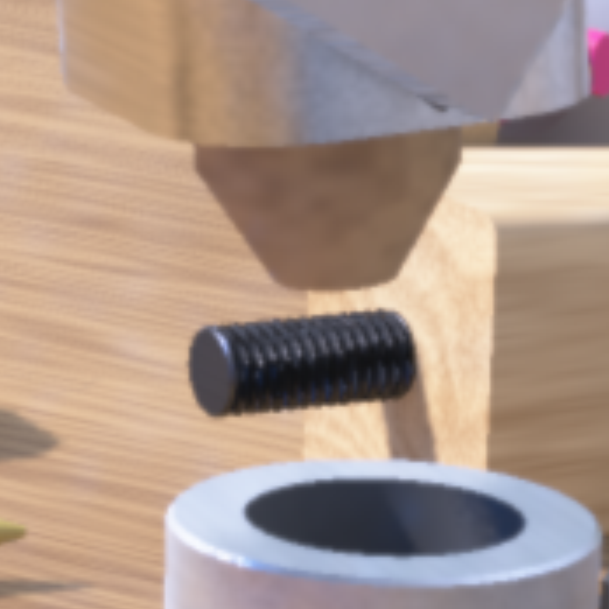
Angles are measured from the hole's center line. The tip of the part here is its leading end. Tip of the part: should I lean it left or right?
Left.
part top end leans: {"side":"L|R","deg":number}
{"side":"L","deg":4.8}
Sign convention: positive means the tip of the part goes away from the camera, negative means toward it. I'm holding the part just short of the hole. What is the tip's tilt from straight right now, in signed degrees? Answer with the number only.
1.6
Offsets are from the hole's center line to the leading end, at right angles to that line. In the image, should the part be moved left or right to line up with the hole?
Right
